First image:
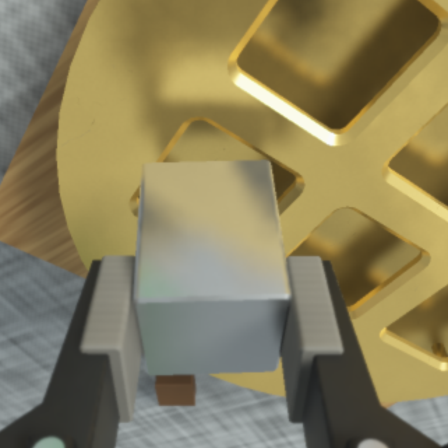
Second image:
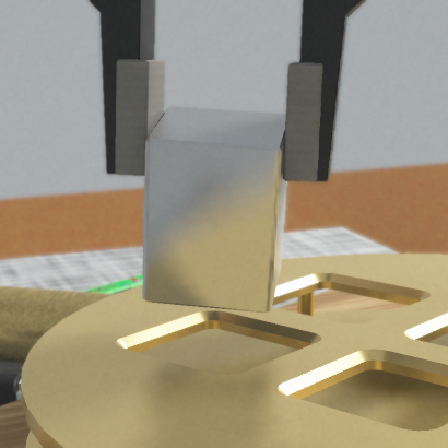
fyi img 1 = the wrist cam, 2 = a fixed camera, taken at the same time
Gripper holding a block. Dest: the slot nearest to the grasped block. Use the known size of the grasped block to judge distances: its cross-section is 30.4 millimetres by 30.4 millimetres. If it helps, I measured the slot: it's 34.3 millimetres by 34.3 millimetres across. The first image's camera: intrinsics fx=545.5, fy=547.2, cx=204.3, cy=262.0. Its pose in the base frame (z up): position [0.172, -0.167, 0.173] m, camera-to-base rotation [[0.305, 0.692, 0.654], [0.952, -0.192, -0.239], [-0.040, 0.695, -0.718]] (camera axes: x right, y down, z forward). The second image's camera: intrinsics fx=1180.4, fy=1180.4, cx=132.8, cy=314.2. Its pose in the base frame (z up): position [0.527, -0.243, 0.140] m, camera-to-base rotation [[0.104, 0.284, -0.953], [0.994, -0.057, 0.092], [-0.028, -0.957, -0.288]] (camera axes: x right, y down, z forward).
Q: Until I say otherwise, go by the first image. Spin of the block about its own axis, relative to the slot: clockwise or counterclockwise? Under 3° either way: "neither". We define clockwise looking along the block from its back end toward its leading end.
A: counterclockwise

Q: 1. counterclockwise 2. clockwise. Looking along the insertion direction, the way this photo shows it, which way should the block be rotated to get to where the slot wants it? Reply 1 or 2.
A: 2

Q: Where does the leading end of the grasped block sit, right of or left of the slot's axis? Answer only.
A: left

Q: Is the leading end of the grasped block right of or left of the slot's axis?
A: left

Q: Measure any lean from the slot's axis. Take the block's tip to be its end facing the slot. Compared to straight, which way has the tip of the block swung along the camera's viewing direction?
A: Toward the camera

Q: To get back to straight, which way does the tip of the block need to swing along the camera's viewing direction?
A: Away from the camera

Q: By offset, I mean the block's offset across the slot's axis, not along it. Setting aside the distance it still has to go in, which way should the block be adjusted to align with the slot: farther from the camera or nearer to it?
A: Farther
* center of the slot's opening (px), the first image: (214, 196)
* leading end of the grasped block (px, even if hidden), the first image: (206, 205)
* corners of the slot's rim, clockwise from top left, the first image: (195, 119), (302, 183), (230, 258), (131, 208)
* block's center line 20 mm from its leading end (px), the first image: (209, 267)
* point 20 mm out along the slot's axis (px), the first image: (212, 244)
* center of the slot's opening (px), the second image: (218, 340)
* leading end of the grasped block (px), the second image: (213, 283)
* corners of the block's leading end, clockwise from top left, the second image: (165, 257), (278, 267), (267, 313), (144, 301)
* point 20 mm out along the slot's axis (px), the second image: (217, 259)
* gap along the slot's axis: 12.3 mm
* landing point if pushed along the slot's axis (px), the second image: (214, 331)
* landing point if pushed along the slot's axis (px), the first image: (208, 177)

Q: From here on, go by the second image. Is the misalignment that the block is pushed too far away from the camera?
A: Yes

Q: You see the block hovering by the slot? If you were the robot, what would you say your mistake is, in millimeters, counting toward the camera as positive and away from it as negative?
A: -6.5 mm

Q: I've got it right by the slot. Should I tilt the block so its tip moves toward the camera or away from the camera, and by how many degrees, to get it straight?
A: Tip toward the camera, 7°

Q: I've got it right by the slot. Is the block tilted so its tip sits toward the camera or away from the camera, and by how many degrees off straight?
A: Tip away from the camera, 7°
